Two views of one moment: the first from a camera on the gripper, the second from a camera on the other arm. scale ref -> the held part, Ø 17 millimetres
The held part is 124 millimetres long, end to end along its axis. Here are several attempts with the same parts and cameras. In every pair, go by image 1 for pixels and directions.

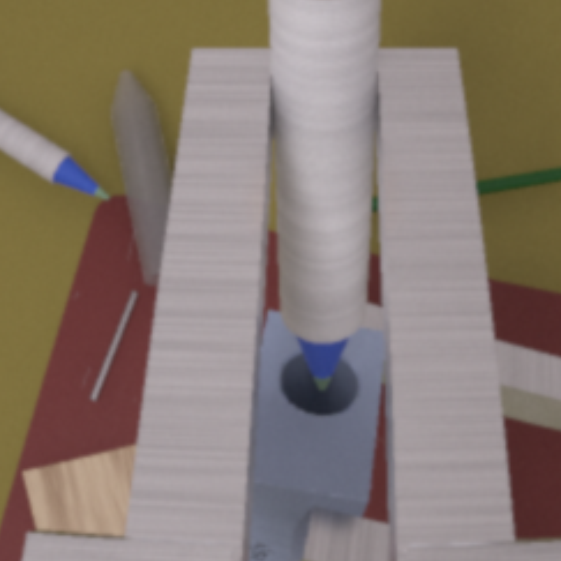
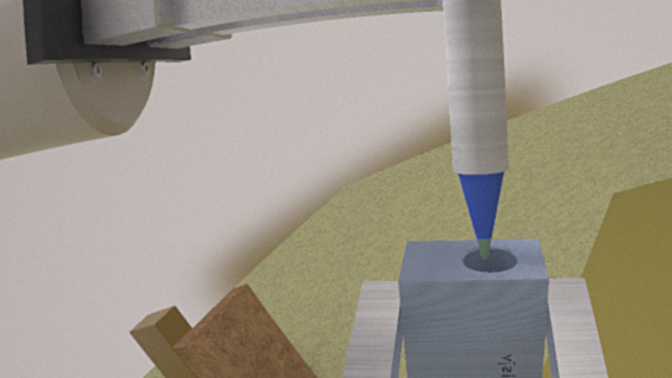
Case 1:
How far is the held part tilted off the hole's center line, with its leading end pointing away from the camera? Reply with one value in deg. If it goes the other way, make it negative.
3
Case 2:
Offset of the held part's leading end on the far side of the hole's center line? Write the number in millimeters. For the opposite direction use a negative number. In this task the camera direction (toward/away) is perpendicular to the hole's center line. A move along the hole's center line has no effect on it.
-2

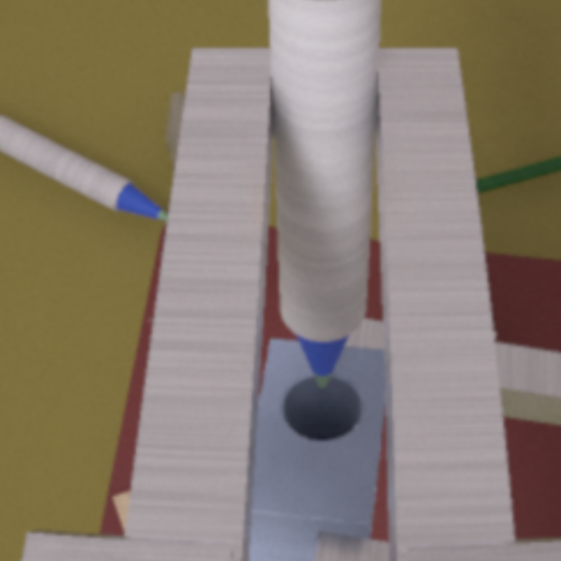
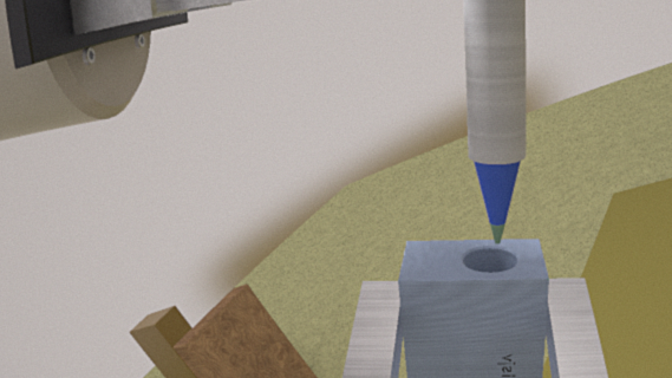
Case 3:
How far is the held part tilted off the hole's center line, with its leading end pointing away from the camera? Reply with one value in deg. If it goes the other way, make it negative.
0
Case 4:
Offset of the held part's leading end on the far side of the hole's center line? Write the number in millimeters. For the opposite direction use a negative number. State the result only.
2
